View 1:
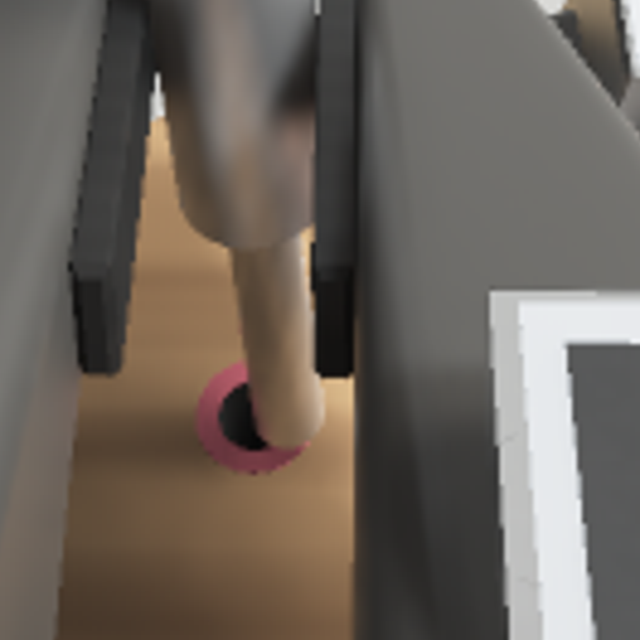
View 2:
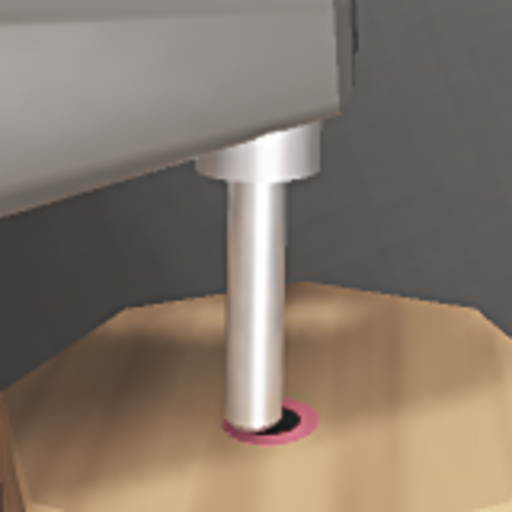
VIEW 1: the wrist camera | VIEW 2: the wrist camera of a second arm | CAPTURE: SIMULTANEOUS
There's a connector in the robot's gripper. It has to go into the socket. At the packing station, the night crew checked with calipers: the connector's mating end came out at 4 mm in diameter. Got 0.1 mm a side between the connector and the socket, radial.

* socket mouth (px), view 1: (255, 415)
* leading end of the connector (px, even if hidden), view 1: (290, 422)
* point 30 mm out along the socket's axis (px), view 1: (240, 11)
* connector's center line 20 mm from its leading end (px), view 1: (252, 152)
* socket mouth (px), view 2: (271, 421)
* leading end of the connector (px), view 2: (253, 423)
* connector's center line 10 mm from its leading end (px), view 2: (255, 282)
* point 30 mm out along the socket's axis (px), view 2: (265, 6)
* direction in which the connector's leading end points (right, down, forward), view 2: [-0.03, 1.00, 0.07]
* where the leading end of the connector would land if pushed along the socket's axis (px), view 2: (253, 435)
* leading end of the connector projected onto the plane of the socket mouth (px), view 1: (290, 433)

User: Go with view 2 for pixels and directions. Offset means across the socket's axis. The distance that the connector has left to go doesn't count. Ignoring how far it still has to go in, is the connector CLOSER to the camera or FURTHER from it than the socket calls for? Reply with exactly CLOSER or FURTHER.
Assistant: CLOSER

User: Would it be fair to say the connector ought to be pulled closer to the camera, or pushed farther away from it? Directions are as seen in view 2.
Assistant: pushed

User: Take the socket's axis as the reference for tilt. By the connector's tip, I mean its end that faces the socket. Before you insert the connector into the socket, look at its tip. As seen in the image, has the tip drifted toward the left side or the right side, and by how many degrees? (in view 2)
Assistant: The left side, 2 degrees

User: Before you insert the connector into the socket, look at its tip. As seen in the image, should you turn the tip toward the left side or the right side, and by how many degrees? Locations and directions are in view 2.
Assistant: The right side, 2 degrees

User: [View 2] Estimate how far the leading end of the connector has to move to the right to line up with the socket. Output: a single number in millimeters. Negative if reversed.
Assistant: 1.3

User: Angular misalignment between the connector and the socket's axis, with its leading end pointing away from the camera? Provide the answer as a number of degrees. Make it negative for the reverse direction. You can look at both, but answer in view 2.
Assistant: -4

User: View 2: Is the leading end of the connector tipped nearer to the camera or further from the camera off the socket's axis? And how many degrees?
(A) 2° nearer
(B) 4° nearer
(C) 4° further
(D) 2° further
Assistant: B

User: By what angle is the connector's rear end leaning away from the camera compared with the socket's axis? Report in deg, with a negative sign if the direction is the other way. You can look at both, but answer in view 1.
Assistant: 2

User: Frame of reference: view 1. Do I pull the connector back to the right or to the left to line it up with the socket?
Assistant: left
